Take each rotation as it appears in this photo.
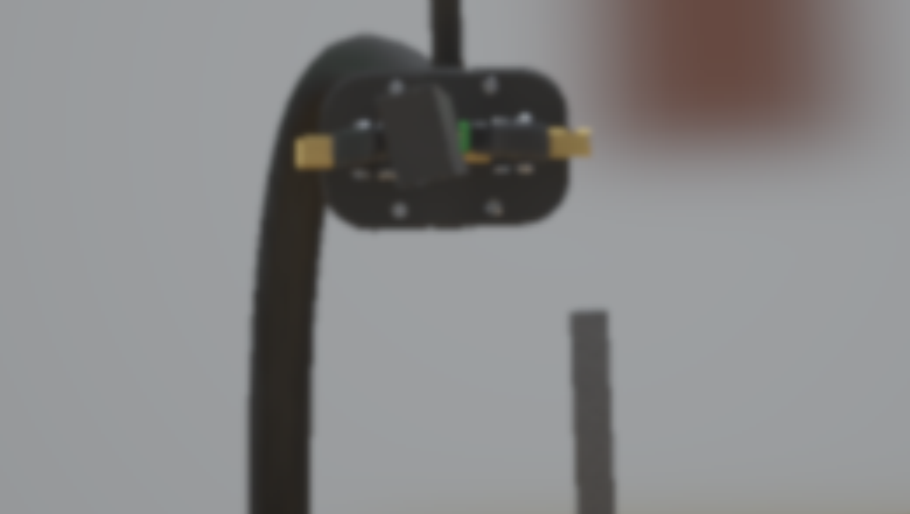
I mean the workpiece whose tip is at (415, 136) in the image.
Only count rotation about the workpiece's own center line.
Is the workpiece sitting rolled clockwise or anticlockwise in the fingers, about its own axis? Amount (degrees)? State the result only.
12.5 degrees anticlockwise
